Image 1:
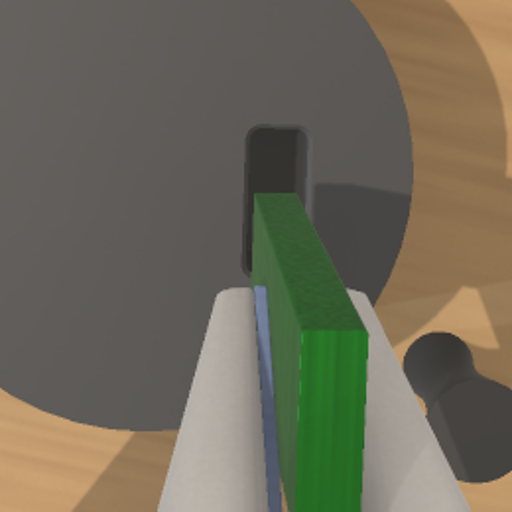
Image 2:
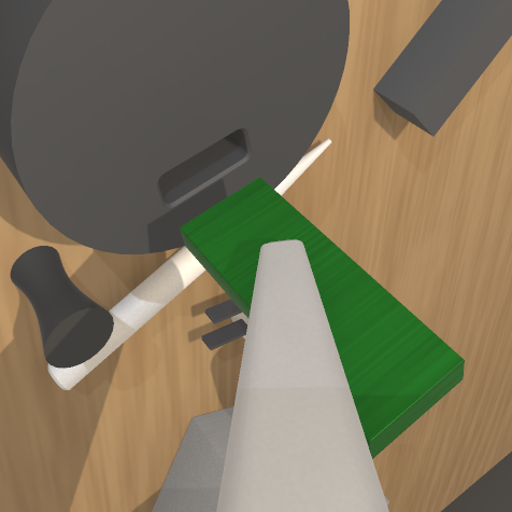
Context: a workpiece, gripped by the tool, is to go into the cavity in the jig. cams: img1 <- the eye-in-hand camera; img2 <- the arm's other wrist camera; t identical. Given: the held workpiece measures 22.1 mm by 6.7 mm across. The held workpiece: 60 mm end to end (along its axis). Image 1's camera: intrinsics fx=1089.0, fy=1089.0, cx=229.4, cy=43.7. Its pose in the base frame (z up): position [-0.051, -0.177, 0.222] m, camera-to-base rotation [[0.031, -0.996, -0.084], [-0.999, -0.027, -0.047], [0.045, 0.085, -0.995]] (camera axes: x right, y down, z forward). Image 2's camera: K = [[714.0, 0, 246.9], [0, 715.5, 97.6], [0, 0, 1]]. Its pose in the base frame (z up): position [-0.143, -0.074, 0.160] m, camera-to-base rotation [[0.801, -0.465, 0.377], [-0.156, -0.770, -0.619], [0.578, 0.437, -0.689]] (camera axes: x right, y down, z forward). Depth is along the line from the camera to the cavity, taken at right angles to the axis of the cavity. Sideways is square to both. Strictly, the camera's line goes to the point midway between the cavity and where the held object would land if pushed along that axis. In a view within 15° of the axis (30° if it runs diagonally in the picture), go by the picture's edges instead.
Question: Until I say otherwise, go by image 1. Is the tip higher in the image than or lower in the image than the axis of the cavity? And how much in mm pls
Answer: lower, 5.6 mm
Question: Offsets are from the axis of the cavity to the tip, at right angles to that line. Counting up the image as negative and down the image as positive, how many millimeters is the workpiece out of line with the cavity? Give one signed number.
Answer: +5.6 mm
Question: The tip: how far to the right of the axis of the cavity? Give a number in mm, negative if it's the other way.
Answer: -2.0
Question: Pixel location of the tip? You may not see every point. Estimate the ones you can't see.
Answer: (273, 263)
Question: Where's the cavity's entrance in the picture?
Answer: (277, 203)
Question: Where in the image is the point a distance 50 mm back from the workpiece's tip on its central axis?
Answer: (317, 397)
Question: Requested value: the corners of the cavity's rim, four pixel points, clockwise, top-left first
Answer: (250, 128), (309, 130), (303, 276), (245, 275)
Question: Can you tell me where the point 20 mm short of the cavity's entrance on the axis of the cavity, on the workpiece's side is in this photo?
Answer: (288, 233)
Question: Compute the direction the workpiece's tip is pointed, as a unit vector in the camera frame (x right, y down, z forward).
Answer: [-0.06, -0.09, 0.99]
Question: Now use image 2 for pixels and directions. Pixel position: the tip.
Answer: (223, 211)
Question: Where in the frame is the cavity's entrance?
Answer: (206, 167)
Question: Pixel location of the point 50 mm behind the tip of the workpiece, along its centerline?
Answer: (378, 368)
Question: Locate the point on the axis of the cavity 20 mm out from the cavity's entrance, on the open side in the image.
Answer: (253, 212)
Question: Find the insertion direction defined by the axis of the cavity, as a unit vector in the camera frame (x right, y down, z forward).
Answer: [-0.58, -0.44, 0.69]
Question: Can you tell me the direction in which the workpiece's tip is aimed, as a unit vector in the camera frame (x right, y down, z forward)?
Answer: [-0.57, -0.45, 0.68]
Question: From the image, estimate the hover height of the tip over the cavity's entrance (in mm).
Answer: 16.4 mm
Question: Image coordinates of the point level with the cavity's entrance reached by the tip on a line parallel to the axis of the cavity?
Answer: (185, 174)
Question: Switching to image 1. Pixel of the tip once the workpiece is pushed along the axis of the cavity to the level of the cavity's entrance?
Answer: (265, 235)
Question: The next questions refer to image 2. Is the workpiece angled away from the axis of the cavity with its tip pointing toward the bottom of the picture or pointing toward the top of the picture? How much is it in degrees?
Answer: up, 1°
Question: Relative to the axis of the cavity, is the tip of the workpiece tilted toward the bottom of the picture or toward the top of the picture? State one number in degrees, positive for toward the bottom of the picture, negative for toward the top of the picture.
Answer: -1
